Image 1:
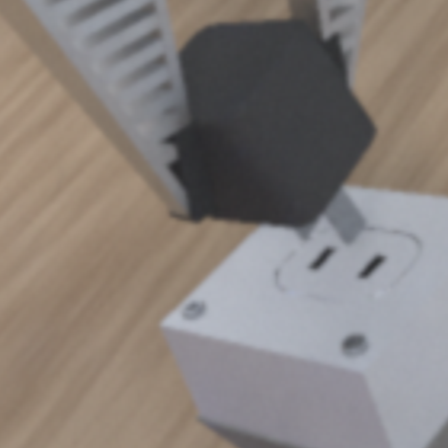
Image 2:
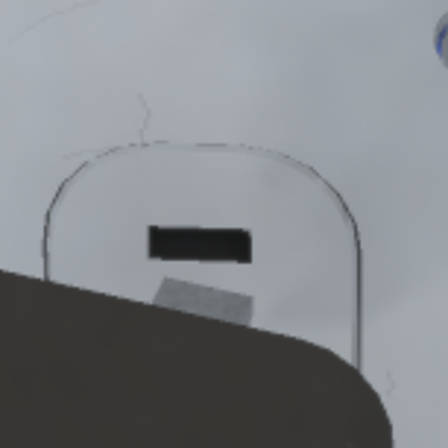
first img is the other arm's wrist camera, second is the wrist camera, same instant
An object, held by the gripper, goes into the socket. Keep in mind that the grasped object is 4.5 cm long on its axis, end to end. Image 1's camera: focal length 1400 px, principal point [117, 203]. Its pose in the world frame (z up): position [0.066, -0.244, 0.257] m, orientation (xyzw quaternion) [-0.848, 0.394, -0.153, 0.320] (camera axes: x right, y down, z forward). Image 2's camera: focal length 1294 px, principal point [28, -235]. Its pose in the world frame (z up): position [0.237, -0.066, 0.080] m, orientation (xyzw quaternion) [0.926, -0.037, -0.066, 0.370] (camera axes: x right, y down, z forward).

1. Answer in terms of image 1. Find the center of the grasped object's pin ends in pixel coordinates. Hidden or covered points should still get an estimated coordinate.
[334, 232]
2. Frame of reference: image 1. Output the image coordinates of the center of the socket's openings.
[346, 262]
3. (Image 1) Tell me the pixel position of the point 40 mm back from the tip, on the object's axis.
[229, 90]
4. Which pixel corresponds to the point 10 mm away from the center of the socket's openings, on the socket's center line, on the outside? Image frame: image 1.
[332, 222]
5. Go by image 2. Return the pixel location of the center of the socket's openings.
[201, 317]
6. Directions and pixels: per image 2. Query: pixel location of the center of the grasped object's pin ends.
[205, 376]
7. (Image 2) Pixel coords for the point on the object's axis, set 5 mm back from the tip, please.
[188, 419]
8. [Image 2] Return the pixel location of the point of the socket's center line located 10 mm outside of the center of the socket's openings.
[199, 413]
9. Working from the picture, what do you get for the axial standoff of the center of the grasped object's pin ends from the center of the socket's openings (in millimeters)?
7 mm
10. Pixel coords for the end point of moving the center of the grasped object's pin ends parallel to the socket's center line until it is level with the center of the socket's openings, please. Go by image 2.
[206, 309]
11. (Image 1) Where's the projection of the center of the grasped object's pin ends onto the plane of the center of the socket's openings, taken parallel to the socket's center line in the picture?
[344, 260]
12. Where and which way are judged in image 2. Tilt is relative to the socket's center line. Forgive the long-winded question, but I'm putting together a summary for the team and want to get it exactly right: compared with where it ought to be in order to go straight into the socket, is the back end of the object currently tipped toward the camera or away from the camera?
Toward
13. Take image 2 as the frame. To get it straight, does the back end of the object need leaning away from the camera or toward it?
Away from the camera
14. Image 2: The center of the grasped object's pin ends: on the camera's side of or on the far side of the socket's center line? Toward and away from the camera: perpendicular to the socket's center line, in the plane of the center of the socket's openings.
Camera's side
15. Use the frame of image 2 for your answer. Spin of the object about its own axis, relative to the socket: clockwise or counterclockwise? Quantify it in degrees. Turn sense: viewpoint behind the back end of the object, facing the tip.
Clockwise, 3 degrees
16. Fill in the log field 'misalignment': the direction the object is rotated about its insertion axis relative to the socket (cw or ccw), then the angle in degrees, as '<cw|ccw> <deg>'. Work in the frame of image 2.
cw 3
